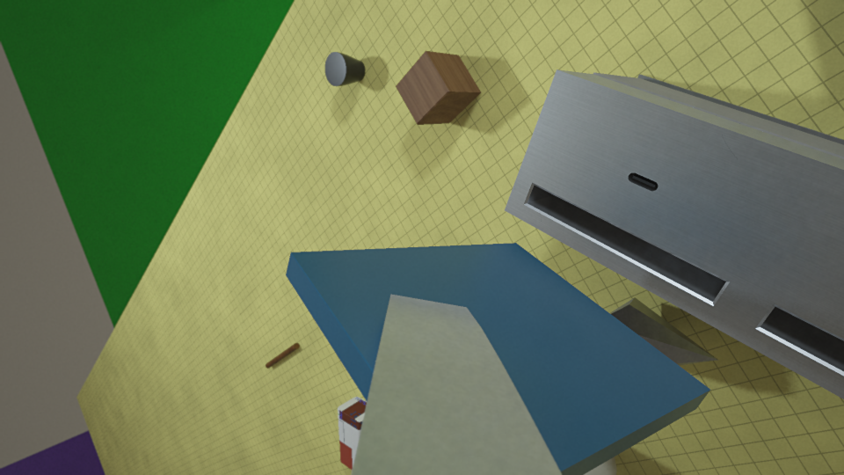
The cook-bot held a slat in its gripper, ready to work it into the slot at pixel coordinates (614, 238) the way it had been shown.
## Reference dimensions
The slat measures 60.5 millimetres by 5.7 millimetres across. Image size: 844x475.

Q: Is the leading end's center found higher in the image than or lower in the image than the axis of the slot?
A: lower
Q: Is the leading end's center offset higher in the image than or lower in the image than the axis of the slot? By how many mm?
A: 12.2 mm lower
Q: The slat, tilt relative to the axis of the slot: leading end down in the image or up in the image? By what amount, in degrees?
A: 9 degrees down
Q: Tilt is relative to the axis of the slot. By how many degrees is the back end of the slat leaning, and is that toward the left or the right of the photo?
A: 12°, toward the left.
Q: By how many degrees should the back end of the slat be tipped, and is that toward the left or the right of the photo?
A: 12°, toward the right.
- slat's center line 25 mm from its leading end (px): (530, 326)
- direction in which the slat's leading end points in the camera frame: [0.78, -0.02, 0.63]
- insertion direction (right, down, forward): [0.65, -0.20, 0.73]
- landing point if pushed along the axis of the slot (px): (630, 281)
